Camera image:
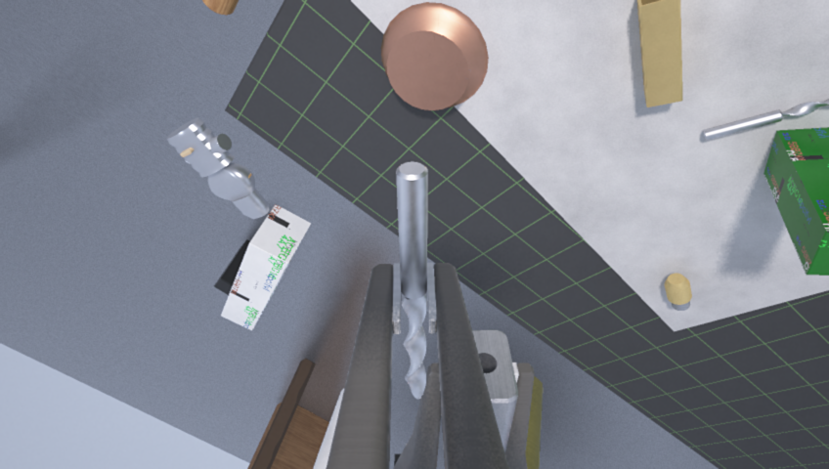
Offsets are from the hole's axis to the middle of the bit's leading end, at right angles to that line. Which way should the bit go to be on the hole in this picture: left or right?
right
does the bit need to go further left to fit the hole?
no
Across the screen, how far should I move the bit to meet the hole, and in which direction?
24.9 mm to the right
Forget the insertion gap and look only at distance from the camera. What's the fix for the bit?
Move it away from the camera.
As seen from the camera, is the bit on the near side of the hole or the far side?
near
